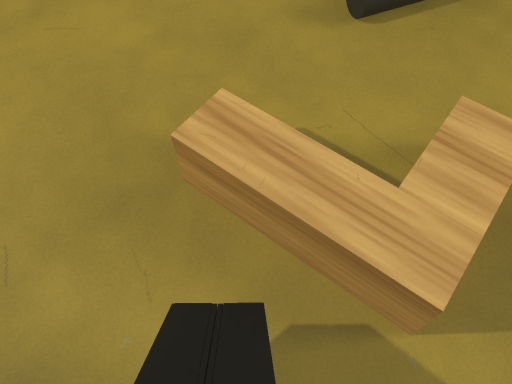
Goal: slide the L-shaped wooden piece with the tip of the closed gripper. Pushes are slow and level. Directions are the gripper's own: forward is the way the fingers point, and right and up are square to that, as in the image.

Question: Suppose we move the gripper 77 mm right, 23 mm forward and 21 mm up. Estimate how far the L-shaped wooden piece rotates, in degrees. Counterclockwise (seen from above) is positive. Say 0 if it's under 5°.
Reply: 37

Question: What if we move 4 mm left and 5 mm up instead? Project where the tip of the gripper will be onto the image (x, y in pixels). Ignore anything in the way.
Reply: [203, 321]
